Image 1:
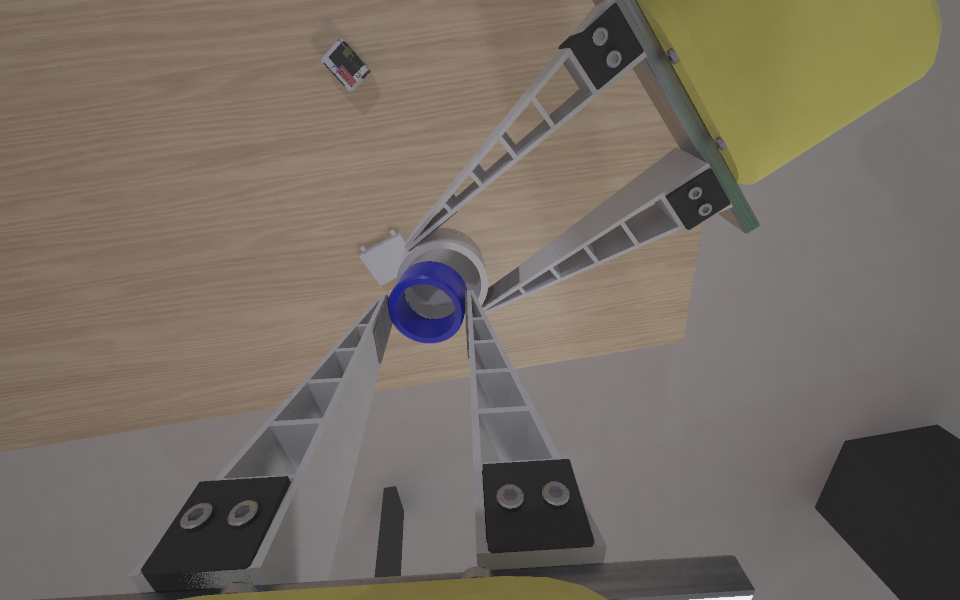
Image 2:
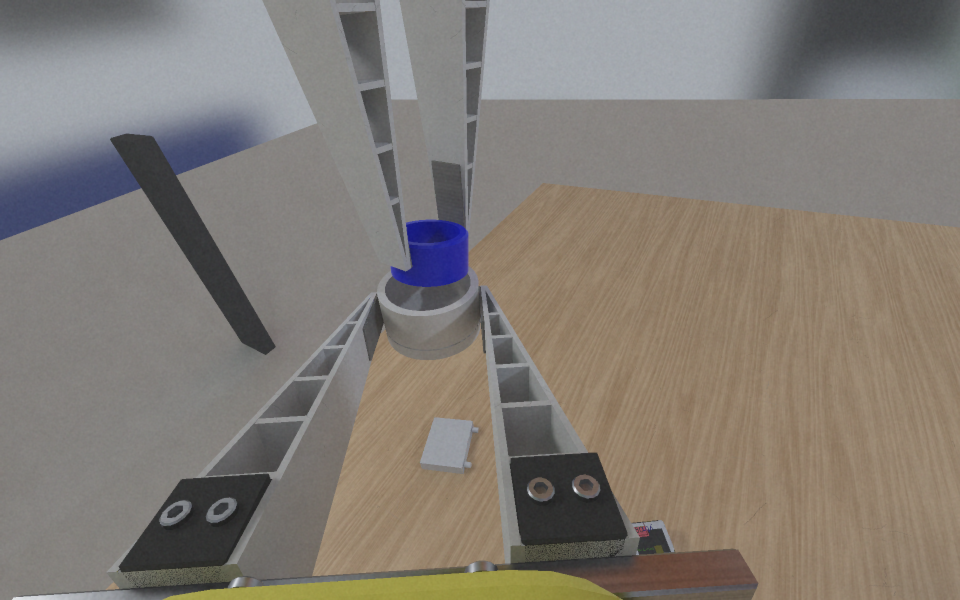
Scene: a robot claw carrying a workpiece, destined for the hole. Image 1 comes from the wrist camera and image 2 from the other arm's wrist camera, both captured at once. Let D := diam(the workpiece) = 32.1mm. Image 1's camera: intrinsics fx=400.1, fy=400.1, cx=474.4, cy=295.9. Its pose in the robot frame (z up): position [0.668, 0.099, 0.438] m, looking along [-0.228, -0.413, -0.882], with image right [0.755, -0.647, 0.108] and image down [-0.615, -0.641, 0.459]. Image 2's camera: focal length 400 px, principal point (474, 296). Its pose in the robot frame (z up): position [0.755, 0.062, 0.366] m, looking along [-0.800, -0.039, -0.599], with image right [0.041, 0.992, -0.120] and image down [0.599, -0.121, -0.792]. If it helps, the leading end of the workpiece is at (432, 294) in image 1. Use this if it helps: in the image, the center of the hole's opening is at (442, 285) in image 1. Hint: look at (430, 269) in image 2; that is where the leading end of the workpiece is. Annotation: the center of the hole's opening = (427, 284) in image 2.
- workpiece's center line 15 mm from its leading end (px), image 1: (425, 310)
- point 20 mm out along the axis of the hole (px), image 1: (441, 304)
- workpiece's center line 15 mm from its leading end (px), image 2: (428, 235)
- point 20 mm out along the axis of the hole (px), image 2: (421, 241)
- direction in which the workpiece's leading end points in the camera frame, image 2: [-0.01, 0.88, 0.48]
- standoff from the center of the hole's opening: 4 mm
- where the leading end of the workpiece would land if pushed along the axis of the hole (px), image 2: (431, 277)
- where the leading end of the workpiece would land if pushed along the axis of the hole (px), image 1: (432, 290)
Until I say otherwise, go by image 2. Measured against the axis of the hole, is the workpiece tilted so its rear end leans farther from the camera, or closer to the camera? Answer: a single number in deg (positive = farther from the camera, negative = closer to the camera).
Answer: 7
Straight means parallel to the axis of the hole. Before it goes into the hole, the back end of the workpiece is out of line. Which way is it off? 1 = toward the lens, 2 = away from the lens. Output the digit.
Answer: 2
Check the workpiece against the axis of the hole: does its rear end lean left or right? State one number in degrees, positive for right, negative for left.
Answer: 5
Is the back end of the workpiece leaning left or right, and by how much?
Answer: Right, 5°
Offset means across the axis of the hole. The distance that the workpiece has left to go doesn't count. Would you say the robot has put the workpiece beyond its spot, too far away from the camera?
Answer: Yes
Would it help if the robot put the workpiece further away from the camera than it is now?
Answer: No
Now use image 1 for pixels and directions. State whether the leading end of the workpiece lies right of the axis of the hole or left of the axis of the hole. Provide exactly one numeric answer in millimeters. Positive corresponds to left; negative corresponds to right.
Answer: 4
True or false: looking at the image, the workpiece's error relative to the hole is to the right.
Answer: False
